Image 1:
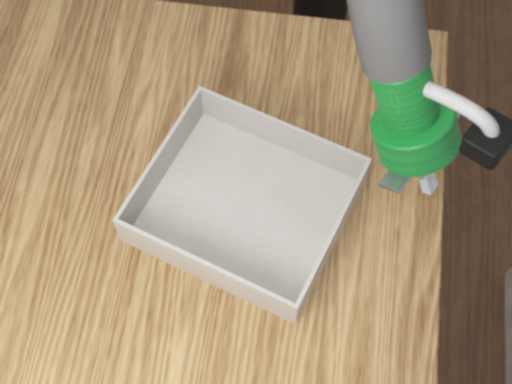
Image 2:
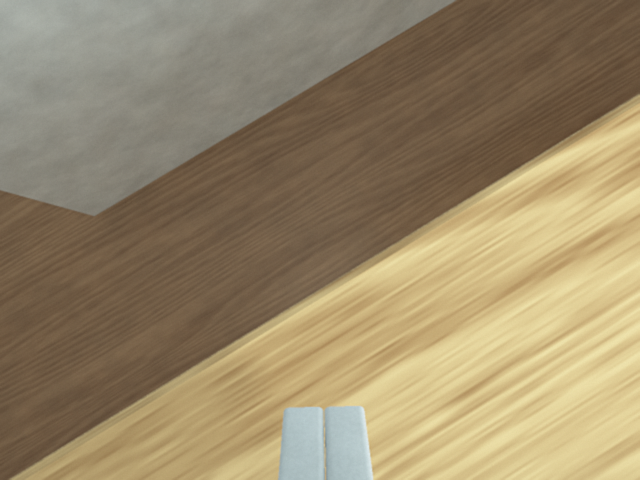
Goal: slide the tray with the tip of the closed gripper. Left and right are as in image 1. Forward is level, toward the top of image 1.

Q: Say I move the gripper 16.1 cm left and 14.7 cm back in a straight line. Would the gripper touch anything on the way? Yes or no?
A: Yes
